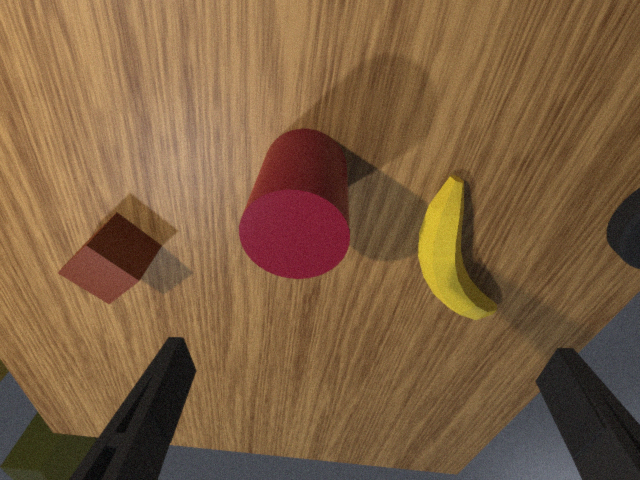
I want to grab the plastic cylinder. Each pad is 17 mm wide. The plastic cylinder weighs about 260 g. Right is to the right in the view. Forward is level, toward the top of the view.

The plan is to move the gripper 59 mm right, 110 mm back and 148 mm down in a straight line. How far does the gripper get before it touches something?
All the way
